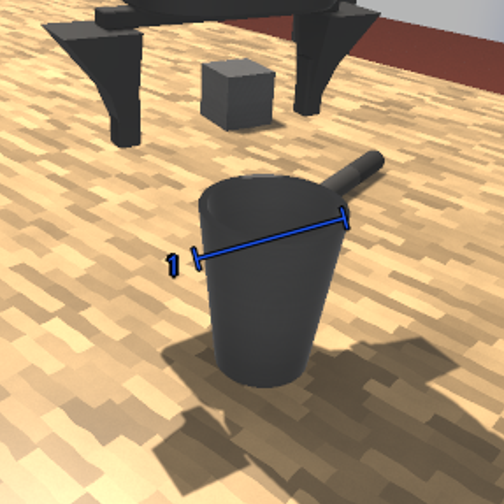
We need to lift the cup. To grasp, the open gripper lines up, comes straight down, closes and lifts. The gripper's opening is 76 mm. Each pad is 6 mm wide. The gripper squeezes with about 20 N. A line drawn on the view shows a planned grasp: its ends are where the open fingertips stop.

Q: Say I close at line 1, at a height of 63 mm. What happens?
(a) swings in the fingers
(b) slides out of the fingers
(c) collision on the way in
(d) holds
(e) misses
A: d
